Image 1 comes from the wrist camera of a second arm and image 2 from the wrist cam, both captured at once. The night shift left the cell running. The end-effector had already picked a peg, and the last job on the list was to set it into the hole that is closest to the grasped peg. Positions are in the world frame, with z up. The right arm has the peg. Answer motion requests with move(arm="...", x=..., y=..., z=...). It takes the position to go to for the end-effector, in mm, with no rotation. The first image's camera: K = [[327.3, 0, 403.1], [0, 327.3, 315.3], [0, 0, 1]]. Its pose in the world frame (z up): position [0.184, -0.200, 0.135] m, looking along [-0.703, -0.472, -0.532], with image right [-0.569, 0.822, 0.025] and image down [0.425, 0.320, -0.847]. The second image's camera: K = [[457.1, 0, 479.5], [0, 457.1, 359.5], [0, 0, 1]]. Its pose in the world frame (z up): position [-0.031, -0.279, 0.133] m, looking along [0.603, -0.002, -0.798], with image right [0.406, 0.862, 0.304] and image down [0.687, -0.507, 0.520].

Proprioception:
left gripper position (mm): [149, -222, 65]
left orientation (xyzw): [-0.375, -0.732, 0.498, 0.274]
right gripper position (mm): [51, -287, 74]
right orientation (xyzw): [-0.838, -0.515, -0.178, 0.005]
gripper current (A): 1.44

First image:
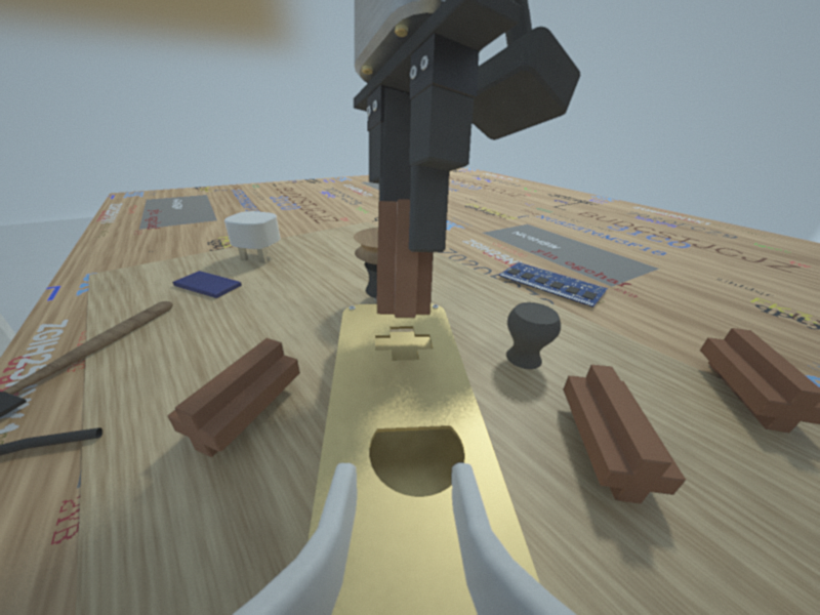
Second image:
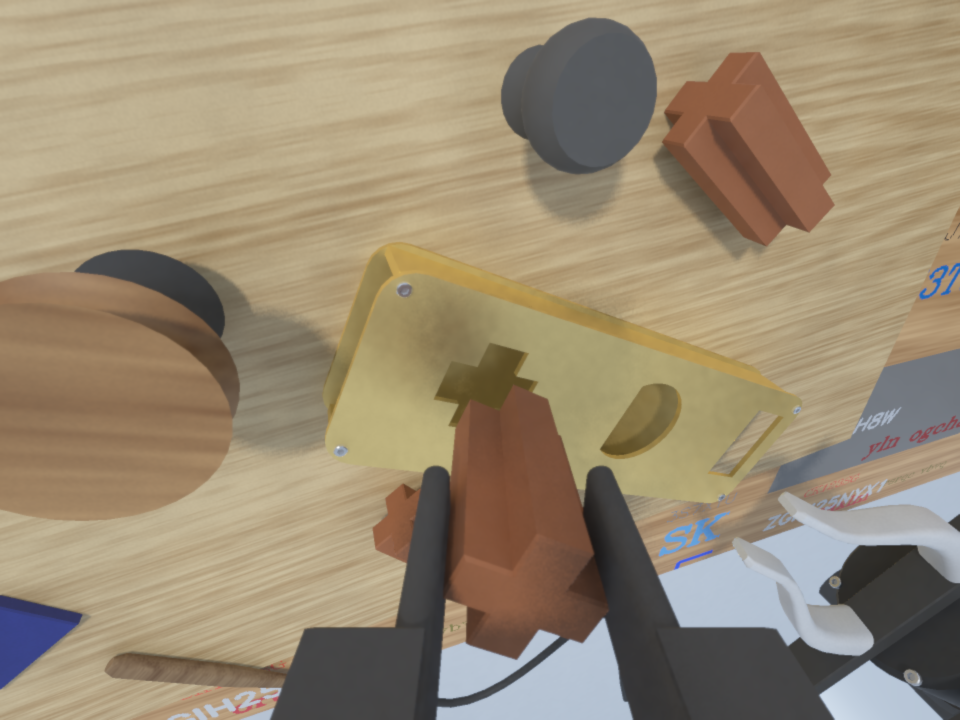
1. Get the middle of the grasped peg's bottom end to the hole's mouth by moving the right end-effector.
move(arm="right", x=51, y=-286, z=55)
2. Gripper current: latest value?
1.44 A
